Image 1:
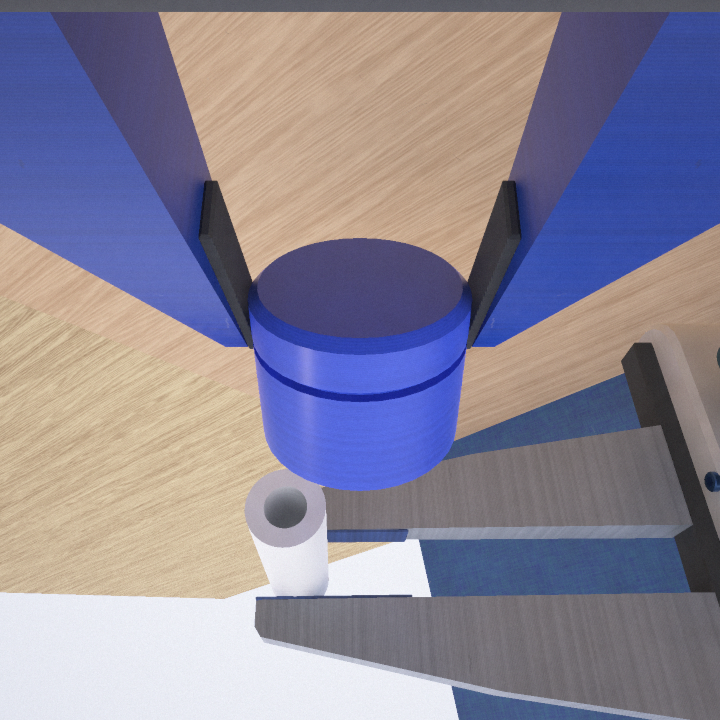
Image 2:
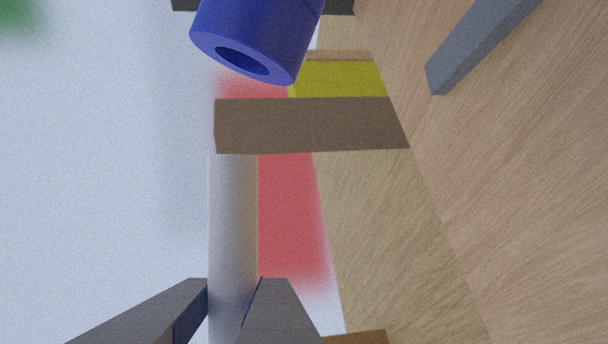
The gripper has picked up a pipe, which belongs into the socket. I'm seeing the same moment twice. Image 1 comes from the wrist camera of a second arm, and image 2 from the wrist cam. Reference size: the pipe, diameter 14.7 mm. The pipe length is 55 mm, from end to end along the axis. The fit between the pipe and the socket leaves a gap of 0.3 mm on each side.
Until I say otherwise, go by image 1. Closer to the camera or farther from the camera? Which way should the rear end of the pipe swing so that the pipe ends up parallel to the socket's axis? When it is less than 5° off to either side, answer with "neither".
closer

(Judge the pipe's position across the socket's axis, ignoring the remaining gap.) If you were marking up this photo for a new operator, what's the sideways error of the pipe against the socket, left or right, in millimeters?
Left, 13.1 mm

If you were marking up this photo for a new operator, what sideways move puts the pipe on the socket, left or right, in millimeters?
Right, 13.1 mm

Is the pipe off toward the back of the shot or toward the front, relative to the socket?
Toward the back

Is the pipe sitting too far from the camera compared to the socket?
Yes
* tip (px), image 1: (285, 506)
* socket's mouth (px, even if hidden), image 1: (359, 419)
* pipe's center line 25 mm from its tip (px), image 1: (293, 546)
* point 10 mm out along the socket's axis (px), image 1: (359, 466)
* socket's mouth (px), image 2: (242, 61)
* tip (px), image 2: (233, 155)
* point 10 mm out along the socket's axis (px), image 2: (228, 97)
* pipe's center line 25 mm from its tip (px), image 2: (233, 238)
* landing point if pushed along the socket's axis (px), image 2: (261, 81)
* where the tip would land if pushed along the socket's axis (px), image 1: (274, 405)
